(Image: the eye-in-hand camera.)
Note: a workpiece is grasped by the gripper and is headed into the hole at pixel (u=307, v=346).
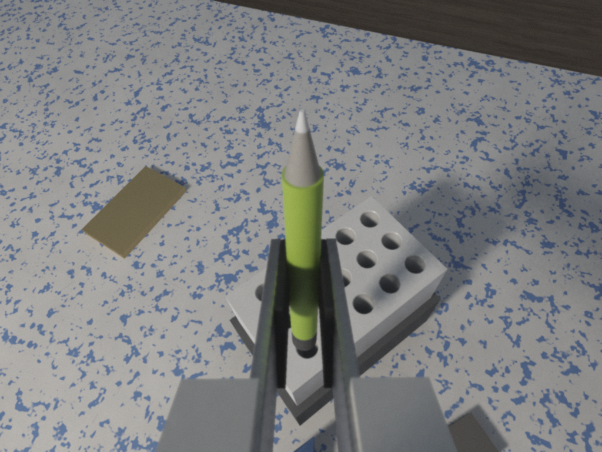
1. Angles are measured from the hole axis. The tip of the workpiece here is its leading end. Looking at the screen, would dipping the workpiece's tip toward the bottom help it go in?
No

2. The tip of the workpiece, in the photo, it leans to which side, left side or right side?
left

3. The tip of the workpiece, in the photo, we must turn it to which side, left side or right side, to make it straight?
right

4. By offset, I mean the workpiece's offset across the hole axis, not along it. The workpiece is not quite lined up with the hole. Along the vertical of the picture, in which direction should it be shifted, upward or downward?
Upward

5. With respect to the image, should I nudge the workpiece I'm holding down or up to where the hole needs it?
up

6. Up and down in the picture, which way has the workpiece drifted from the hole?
Down
